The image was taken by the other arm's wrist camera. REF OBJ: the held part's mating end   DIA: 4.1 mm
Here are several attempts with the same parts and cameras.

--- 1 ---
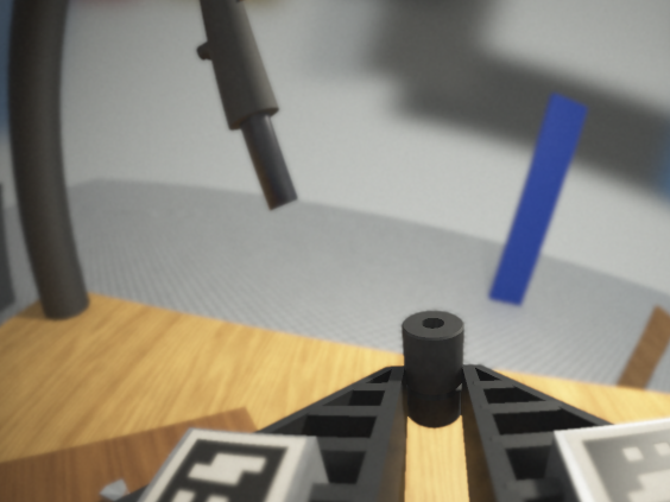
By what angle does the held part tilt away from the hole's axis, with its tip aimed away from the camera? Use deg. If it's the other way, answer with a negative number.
-4

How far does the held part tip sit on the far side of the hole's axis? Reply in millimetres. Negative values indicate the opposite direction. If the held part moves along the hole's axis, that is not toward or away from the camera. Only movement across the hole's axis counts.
-17.3

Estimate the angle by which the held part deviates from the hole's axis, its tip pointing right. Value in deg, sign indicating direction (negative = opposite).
16
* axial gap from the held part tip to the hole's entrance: 27.7 mm

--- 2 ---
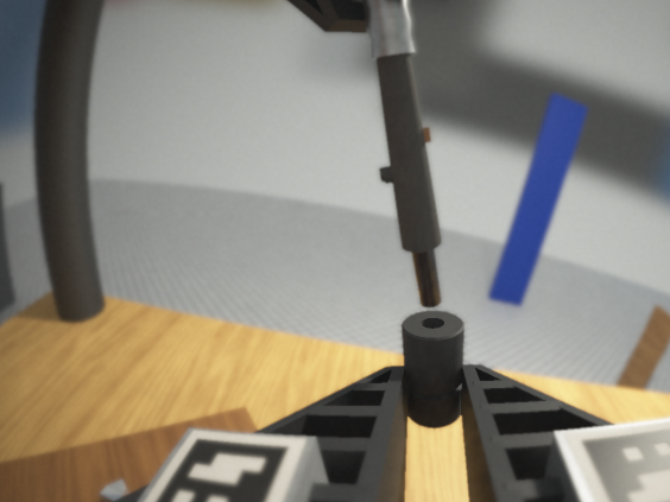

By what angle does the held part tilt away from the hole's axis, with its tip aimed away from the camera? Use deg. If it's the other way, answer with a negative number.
10

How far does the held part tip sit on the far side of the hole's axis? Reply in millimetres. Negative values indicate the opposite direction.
-2.8

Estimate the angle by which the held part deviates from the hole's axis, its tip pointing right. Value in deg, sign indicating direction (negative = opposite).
7
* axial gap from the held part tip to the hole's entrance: 5.8 mm
